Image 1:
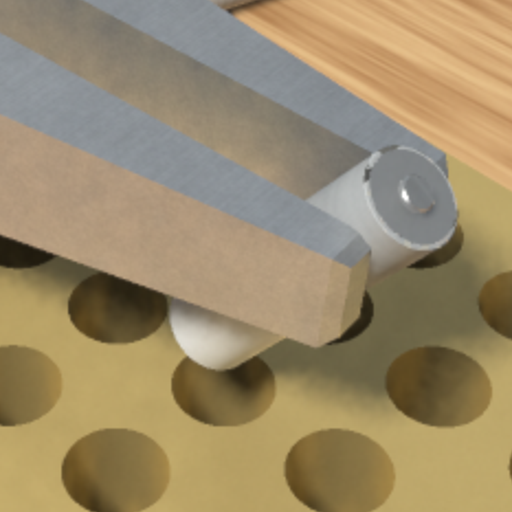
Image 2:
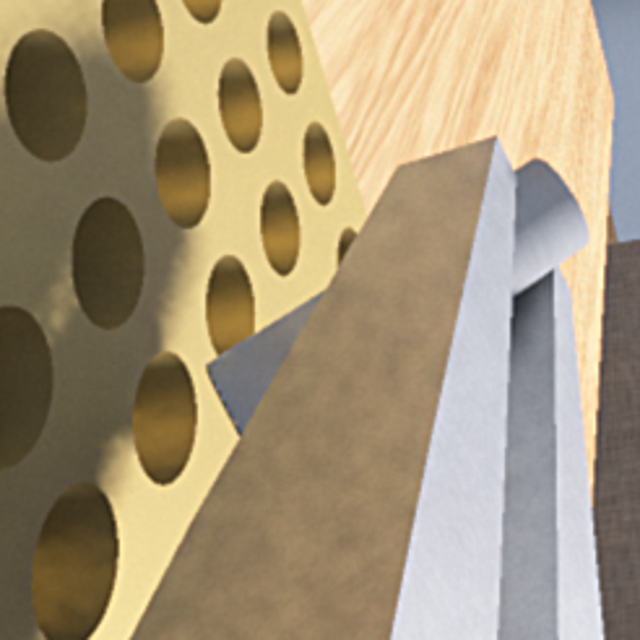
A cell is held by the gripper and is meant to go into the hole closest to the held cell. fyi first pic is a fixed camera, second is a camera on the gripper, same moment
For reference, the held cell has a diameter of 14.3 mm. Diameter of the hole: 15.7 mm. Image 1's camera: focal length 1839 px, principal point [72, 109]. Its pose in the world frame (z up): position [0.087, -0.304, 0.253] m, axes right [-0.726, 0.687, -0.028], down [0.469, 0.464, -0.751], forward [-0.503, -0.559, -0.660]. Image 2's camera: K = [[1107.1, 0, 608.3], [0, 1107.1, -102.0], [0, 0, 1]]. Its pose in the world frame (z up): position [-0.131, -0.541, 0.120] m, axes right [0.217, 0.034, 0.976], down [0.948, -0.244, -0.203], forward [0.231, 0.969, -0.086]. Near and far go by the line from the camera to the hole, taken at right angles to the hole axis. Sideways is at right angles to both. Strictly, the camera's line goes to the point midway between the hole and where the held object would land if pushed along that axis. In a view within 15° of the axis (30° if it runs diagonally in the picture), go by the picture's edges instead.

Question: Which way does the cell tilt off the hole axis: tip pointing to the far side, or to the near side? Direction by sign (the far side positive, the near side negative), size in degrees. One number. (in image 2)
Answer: -25
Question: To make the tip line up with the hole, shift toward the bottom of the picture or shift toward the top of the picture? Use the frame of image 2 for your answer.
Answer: up
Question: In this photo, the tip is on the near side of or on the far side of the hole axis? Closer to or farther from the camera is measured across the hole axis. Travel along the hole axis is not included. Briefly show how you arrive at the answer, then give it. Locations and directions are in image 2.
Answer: Image 2: tip at [230, 418], hole at [166, 416]
Image 1: tip at [211, 324], hole at [223, 385]
Let g be the gap along the axis, d the offset away from image 2's camera, and s the offset downward in image 2
s ≈ 1.4 mm
In image 2 it looks 7.2 mm out along the axis: 0.87 g + 0.49 d = 7.2
In image 1 it looks 8.8 mm out along the axis: 0.65 g - 0.74 d - 0.18 s = 8.8
Solving: g = 10.1 mm, d = -3.3 mm
Final answer: near side
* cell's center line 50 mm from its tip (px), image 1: [413, 196]
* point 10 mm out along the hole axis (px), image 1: [225, 340]
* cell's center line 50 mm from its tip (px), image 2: [561, 200]
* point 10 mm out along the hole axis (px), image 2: [241, 403]
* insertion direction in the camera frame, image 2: [-0.98, 0.20, 0.09]
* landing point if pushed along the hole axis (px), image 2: [152, 431]
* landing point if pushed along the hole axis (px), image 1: [209, 369]
